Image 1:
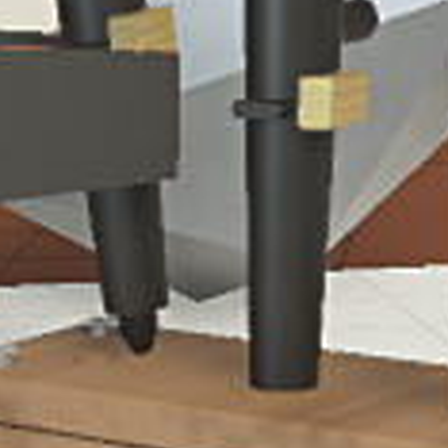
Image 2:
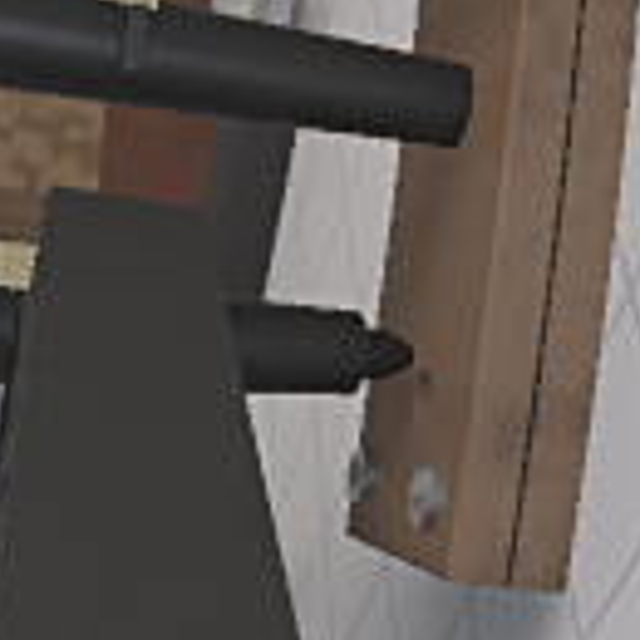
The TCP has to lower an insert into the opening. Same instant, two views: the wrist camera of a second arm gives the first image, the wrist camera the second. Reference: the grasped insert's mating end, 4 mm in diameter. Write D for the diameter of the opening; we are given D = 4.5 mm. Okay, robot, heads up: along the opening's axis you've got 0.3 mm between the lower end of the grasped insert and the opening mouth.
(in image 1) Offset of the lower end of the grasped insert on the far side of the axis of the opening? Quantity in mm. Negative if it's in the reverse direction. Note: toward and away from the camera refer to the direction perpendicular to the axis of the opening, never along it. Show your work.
Image 1: leading end at (142, 353), opening at (94, 358)
Image 2: leading end at (409, 356), opening at (421, 397)
Let g be the gap along the axis, d the offset away from image 1's camera, and s the offset to the right in image 1
s ≈ 4.8 mm
In image 1 it looks 0.5 mm out along the axis: 0.98 g + 0.21 d = 0.5
In image 2 it looks -3.1 mm across the axis (down is positive): 0.6 d - 0.8 s = -3.1
Solving: g = 0.2 mm, d = 1.2 mm
Answer: +1.2
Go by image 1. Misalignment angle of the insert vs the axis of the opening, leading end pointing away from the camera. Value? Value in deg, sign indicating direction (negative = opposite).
+2
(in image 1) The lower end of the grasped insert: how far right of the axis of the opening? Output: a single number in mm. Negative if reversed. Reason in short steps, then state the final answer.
Leading end at (142, 353), opening at (94, 358)
Gap along the axis ≈ 0.3 mm
Pushed straight in, it lands at (142, 355)
Its miss has a component of 48.0 px right
Scale that way ≈ 10.05 px/mm
Offset = 48.0 / 10.05 = 4.8 mm
Answer: +4.8
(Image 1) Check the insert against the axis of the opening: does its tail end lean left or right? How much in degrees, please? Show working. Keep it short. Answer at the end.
Leading end at (142, 353)
30 mm back along its center line: (106, 51)
If it were straight, that would be at (144, 46)
The difference has a component of 37.6 px left
At about 10.46 px/mm, that's 37.6 / 10.46 = 3.6 mm
Its tail end leans asin(3.6 / 30) = 7° that way, so its leading end points right
Answer: 7 deg left
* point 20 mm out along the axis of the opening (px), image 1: (94, 157)
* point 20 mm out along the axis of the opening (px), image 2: (162, 361)
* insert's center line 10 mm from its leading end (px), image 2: (288, 348)
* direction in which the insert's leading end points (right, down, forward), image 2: [0.97, 0.11, 0.20]
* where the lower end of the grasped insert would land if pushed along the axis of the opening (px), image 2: (413, 356)
